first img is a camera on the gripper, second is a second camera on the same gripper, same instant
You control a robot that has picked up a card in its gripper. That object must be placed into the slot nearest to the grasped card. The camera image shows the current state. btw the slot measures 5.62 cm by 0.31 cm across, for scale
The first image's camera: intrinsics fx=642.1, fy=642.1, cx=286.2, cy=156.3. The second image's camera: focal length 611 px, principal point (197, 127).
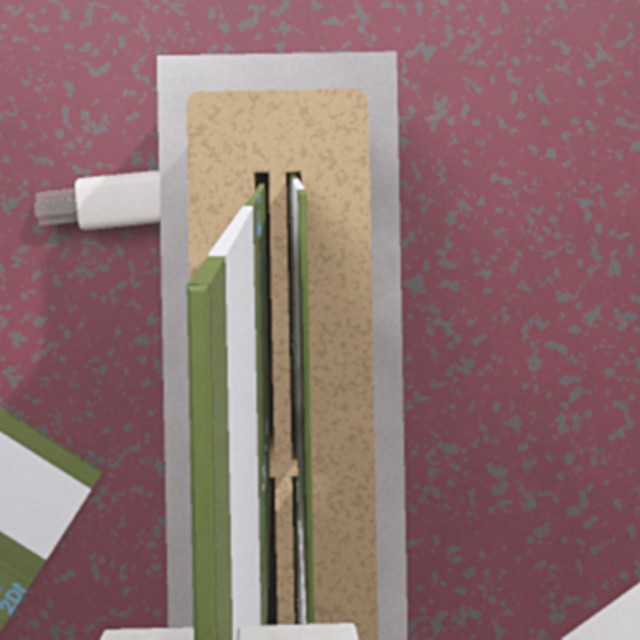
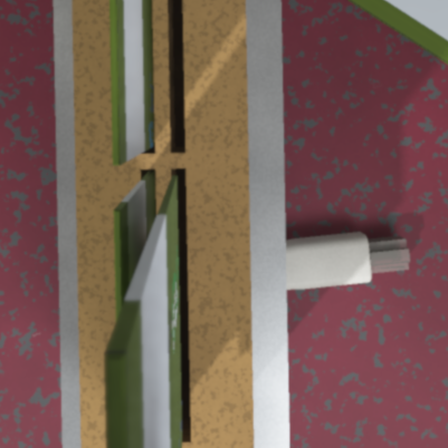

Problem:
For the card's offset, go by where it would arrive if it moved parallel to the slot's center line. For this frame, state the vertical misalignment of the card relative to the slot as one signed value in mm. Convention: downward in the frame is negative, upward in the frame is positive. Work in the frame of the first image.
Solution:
-0.8 mm
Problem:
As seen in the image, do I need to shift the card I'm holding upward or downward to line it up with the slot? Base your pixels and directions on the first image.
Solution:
upward
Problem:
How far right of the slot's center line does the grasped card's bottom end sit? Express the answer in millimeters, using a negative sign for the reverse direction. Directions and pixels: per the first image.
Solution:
0.4
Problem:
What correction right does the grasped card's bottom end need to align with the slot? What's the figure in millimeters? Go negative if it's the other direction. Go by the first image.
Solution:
-0.4
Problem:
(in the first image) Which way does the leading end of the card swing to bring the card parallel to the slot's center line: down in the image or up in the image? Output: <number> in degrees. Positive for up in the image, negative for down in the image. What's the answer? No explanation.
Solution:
0
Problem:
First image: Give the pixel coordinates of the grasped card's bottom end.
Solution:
(264, 340)
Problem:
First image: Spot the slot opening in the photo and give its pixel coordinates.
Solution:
(264, 316)
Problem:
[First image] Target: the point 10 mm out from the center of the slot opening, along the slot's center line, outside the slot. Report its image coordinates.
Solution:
(263, 330)
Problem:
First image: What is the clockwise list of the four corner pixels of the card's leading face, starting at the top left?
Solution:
(259, 192), (264, 192), (270, 488), (265, 488)
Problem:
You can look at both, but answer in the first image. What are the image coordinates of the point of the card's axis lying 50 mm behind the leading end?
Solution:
(252, 492)
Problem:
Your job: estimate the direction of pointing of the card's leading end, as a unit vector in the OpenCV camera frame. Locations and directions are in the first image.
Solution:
[-0.01, 0.00, 1.00]
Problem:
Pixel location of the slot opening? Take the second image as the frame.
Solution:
(181, 305)
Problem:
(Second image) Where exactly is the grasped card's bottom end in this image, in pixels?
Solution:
(177, 323)
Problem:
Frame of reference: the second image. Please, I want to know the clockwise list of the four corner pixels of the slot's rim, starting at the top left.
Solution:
(170, 168), (185, 168), (191, 442), (176, 442)
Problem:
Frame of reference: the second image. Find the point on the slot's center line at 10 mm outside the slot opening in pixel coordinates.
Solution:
(180, 321)
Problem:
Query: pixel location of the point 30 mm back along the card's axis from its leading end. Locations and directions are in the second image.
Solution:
(171, 397)
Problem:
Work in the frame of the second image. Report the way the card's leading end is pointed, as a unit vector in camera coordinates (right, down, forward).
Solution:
[-0.01, -0.01, 1.00]
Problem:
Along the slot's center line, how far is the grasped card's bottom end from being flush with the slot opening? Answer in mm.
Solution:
13.7 mm
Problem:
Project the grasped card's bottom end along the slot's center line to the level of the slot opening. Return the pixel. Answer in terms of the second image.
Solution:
(178, 301)
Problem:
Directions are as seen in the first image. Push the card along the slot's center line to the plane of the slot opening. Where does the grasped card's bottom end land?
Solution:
(266, 320)
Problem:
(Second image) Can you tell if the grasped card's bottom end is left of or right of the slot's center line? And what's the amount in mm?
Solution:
left, 0.5 mm
